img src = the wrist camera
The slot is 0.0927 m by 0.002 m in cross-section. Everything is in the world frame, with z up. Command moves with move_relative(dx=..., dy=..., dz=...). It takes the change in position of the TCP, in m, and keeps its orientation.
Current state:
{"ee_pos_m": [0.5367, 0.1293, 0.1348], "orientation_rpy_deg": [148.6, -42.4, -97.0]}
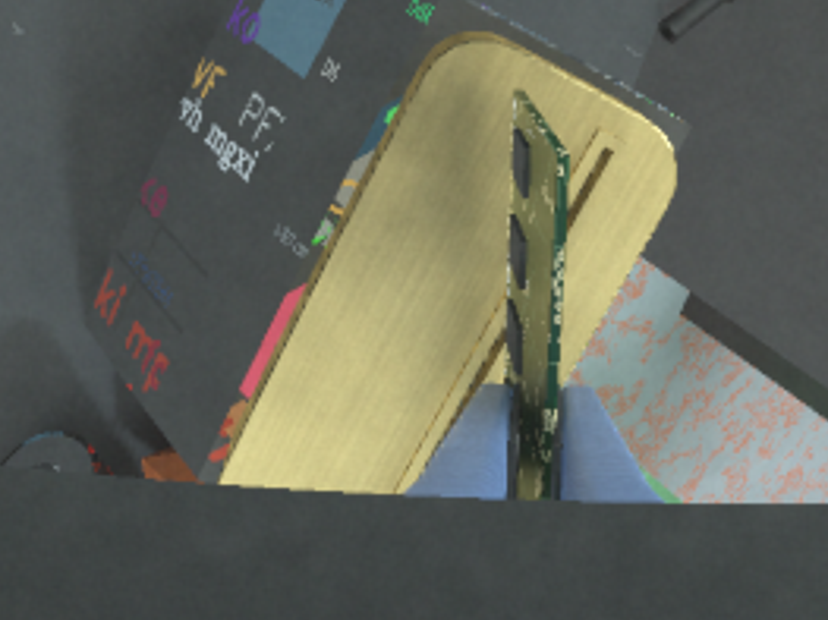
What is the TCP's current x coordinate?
0.5367 m
